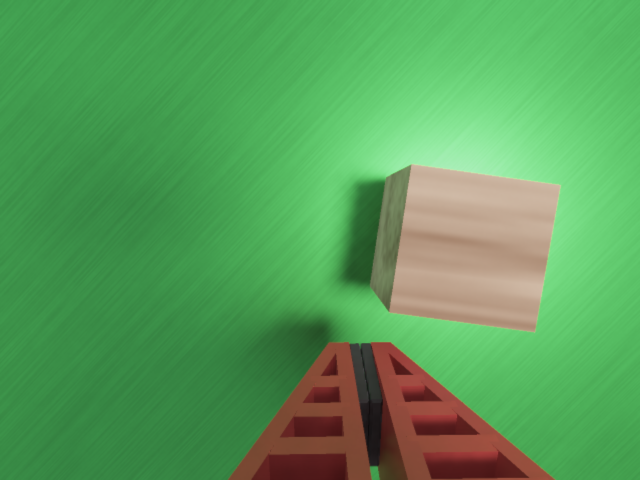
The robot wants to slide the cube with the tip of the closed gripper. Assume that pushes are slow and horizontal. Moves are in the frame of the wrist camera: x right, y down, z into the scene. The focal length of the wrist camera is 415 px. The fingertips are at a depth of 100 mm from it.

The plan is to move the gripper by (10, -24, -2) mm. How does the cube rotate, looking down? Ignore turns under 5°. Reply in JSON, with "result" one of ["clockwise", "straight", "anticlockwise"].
{"result": "clockwise"}
